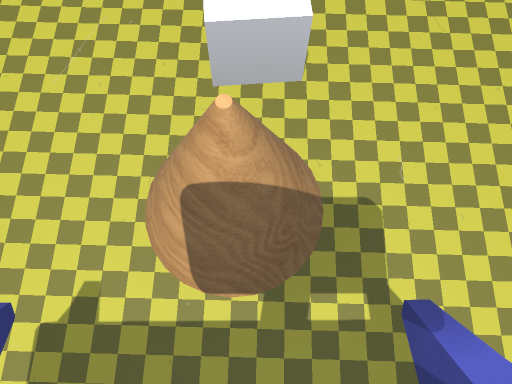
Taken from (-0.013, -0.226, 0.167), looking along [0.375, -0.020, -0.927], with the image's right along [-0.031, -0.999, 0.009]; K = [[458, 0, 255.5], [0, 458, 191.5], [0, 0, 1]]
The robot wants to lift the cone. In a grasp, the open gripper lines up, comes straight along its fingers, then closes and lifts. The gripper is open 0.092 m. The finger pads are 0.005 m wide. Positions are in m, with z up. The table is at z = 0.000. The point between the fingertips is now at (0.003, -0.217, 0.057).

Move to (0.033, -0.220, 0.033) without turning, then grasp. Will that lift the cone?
No.

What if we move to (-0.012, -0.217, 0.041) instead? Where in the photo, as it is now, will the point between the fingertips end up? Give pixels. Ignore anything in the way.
(213, 375)

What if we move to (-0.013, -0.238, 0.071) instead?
(312, 375)

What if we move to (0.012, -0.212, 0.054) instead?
(190, 274)

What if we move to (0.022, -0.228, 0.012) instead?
(254, 268)

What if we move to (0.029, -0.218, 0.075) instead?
(207, 174)

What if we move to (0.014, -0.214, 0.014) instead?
(213, 290)

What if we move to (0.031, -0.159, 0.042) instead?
(13, 219)

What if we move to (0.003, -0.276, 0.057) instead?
(455, 300)
